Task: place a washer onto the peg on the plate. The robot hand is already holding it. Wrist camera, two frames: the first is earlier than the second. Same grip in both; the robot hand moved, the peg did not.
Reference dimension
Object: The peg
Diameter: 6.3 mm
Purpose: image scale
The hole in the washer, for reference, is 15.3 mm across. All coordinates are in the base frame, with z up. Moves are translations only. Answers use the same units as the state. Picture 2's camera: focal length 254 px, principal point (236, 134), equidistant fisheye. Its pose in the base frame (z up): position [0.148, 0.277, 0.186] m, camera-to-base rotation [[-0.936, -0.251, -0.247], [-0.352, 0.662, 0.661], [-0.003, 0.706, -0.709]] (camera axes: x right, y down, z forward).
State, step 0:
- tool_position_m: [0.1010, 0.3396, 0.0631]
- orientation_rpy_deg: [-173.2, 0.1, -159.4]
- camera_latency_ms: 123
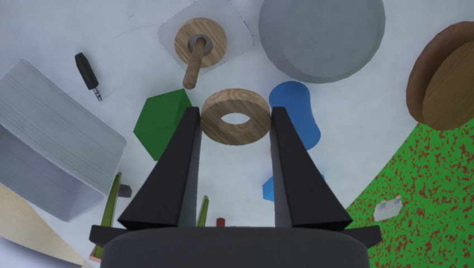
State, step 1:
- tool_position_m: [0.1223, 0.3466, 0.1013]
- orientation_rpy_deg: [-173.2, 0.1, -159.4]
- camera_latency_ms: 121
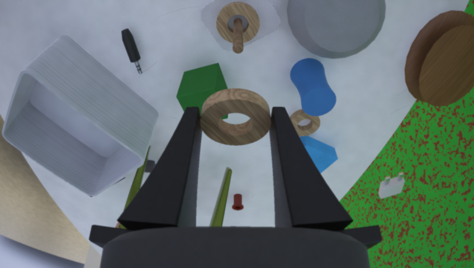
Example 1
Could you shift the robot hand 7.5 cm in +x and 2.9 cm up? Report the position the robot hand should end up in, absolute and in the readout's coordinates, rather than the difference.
[0.1973, 0.3466, 0.1303]
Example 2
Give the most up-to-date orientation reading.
[-173.2, 0.1, -159.4]
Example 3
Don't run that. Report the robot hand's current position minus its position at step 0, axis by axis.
[0.0213, 0.0070, 0.0382]
